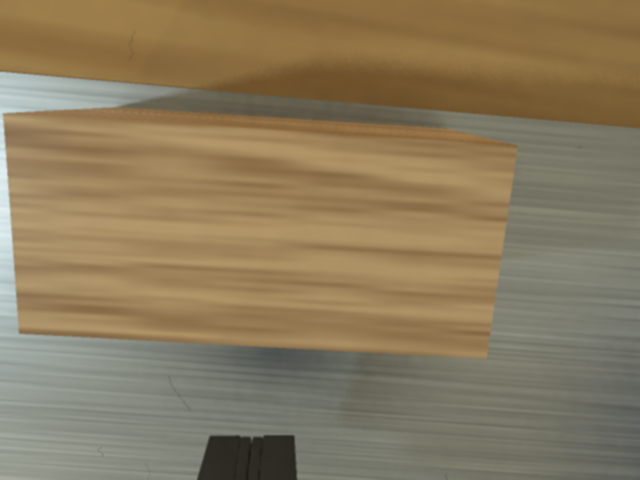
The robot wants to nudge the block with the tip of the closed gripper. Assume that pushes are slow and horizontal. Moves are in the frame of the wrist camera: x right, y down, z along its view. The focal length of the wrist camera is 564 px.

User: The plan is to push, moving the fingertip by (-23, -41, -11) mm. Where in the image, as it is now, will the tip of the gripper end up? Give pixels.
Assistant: (93, 222)

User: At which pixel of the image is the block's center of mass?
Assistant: (270, 212)

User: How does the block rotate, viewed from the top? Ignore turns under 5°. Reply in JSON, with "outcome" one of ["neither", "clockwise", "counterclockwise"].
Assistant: {"outcome": "clockwise"}
